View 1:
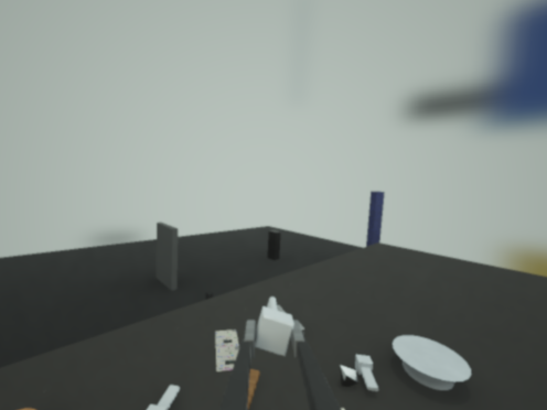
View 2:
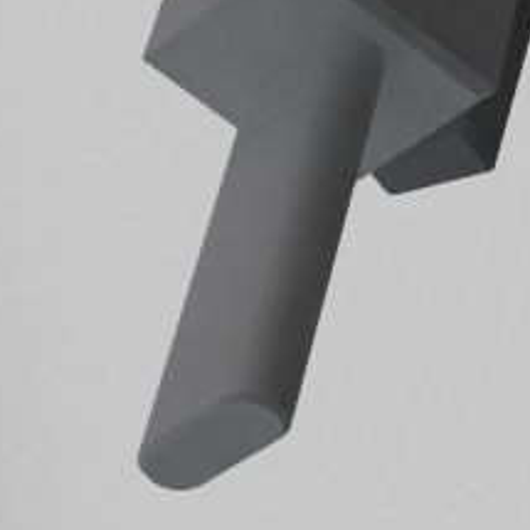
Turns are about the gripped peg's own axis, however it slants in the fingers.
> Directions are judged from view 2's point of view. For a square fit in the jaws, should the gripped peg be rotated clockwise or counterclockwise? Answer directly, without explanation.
clockwise
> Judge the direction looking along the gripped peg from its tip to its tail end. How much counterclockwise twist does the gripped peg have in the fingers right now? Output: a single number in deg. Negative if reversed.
17
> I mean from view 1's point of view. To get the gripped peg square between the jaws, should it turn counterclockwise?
yes
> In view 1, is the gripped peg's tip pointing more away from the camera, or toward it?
away
